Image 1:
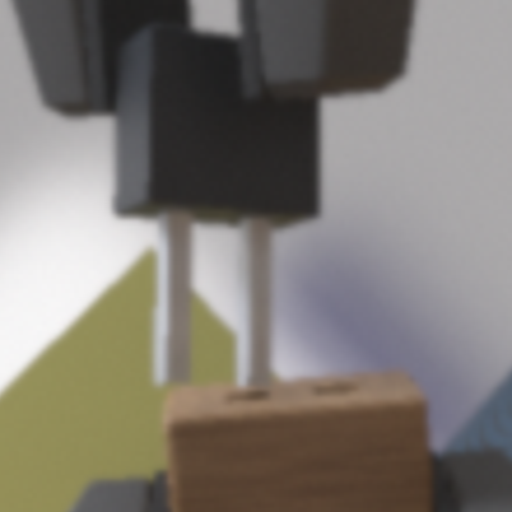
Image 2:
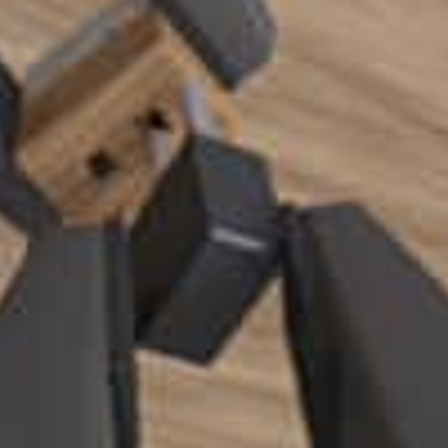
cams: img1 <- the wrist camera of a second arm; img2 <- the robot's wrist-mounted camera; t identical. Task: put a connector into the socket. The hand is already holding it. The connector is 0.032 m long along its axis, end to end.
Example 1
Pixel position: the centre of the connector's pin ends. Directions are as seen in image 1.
(214, 385)
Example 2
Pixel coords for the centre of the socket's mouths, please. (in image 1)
(292, 392)
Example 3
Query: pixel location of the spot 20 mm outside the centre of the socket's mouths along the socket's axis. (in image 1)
(275, 172)
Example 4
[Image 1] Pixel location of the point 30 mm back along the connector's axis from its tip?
(218, 63)
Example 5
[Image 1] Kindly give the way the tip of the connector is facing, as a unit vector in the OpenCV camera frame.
[-0.01, 1.00, -0.03]
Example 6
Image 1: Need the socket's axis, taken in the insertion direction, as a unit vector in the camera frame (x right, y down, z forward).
[0.08, 0.97, 0.21]
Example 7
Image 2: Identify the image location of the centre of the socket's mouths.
(126, 146)
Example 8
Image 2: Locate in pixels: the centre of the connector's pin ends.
(172, 114)
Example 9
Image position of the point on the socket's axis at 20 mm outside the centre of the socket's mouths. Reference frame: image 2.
(129, 223)
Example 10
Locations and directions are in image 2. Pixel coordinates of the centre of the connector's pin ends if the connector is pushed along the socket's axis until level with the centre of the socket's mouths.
(171, 109)
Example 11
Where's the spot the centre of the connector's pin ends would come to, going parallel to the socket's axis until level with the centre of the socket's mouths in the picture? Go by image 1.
(215, 399)
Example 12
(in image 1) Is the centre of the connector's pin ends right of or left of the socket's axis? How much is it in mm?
left, 7.0 mm
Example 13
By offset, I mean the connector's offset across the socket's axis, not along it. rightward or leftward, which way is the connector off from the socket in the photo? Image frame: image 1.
leftward
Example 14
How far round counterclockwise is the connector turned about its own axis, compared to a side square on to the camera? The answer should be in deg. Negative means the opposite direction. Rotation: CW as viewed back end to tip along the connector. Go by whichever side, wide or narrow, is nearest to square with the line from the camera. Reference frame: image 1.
24
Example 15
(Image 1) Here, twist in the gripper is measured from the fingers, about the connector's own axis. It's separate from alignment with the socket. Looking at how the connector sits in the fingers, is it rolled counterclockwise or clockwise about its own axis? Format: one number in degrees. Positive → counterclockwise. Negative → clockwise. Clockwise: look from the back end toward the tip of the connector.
-31
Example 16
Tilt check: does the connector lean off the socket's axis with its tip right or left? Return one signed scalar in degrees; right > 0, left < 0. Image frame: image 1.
-5
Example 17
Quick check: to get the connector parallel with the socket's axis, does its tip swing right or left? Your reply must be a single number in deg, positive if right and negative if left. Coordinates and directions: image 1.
5
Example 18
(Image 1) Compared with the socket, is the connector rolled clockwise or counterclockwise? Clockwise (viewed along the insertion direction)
counterclockwise
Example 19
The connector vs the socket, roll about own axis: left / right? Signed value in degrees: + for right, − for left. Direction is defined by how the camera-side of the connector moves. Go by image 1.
24
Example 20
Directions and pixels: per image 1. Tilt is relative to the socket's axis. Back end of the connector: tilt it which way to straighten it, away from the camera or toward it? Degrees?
Toward the camera, 14°
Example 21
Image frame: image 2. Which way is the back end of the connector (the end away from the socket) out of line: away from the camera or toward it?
Away from the camera
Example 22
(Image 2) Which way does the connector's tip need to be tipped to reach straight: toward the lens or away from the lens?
Away from the lens, by 14°.
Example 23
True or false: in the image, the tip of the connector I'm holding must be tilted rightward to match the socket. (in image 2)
True
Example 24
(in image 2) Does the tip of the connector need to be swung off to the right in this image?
Yes.
